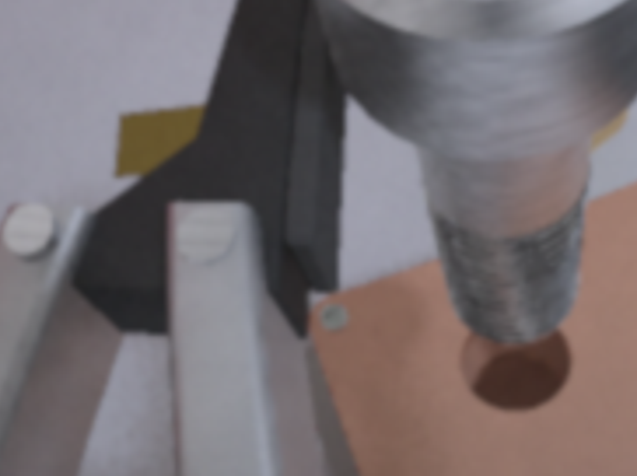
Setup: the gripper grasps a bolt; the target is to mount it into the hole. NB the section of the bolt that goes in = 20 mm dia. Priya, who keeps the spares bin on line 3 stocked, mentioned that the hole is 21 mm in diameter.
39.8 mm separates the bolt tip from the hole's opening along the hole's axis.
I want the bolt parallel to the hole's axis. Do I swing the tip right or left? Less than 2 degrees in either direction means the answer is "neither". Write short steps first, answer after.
Tip at (512, 287)
50 mm back along its center line: (501, 108)
If it were straight, that would be at (498, 103)
The difference has a component of 2.6 px right
At about 9.51 px/mm, that's 2.6 / 9.51 = 0.3 mm
Its upper end leans asin(0.3 / 50) = 0° that way
Answer: neither
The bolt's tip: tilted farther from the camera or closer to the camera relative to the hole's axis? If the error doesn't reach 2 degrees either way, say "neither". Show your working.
If it were straight, the bolt would be seen about 23° from end-on
It's seen about 22° from end-on
Its upper end leans 23 - 22 = 1° closer to the camera, so its tip points farther from the camera
Answer: neither
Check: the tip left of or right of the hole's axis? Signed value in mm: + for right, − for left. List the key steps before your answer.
Tip at (512, 287), hole at (515, 360)
Gap along the axis ≈ 39.8 mm
Pushed straight in, it lands at (519, 365)
Its miss has a component of 2.9 px right
Scale that way ≈ 5.33 px/mm
Offset = 2.9 / 5.33 = 0.5 mm
Answer: 0.5
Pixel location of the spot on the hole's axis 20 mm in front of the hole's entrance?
(512, 324)
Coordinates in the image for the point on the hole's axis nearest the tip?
(508, 280)
